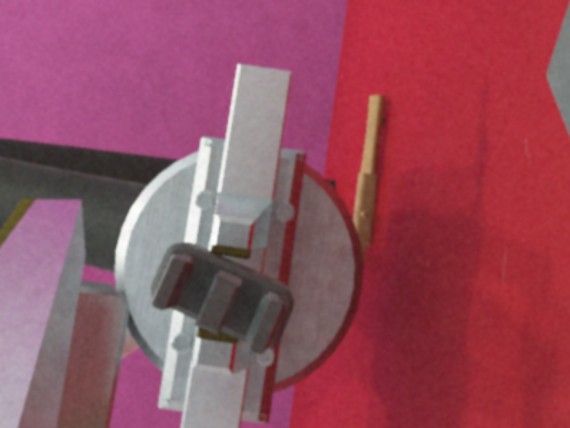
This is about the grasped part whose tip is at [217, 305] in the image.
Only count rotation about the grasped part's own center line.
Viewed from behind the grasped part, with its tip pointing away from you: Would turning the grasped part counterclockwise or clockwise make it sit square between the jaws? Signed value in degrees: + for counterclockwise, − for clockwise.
-15
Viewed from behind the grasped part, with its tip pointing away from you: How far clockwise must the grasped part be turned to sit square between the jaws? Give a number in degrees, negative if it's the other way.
+15
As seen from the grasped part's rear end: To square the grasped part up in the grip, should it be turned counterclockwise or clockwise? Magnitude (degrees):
15° clockwise
